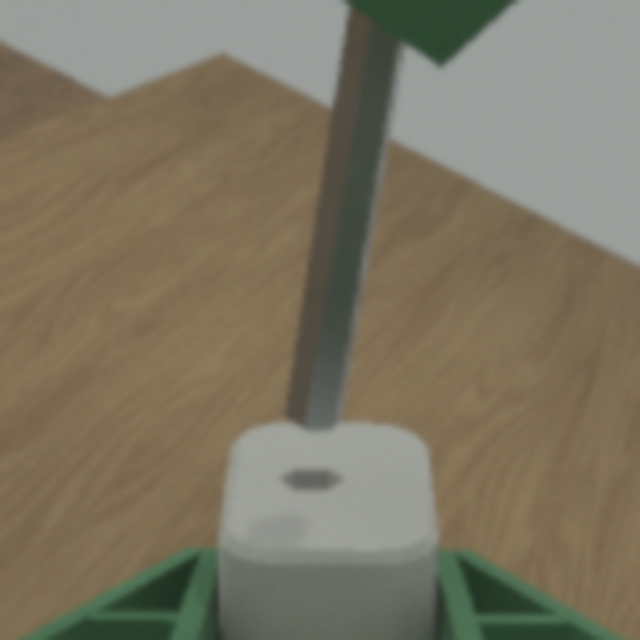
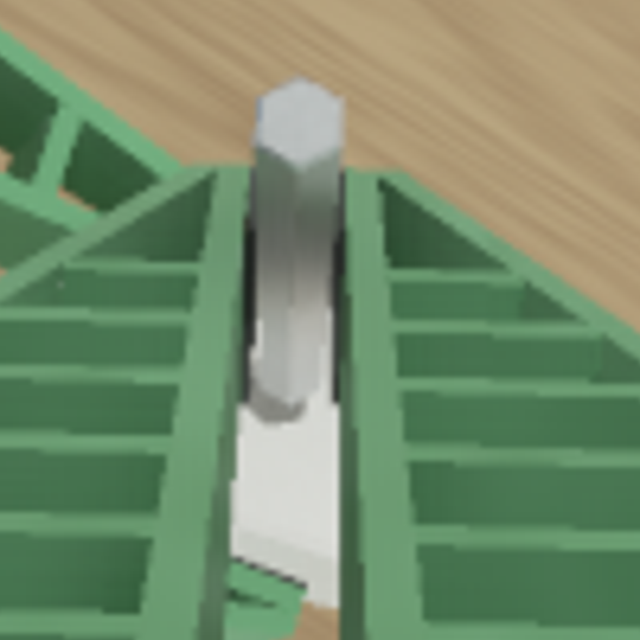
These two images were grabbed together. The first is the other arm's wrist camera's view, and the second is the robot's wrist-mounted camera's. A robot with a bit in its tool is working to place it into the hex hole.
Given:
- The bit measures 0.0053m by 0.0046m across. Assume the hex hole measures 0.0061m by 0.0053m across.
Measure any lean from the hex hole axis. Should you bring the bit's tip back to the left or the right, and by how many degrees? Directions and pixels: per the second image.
The left, 11°
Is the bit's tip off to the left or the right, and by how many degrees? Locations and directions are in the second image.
The right, 11°
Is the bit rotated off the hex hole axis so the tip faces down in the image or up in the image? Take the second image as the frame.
Up
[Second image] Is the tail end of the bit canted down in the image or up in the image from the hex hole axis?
Down
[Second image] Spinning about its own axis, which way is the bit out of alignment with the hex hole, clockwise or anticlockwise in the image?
It's out anticlockwise.
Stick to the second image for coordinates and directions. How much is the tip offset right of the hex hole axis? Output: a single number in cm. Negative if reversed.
0.00
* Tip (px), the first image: (312, 419)
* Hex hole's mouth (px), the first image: (311, 479)
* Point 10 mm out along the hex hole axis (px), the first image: (312, 373)
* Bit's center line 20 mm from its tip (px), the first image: (346, 213)
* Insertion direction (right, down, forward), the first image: [-0.02, 0.93, 0.37]
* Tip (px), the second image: (290, 371)
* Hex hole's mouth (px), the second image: (276, 390)
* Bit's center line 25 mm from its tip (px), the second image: (292, 306)
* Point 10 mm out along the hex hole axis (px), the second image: (301, 356)
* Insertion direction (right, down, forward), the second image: [-0.22, 0.33, 0.92]
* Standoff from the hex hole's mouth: 0.57 cm
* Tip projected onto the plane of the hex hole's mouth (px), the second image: (276, 390)
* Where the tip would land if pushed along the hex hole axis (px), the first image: (312, 479)
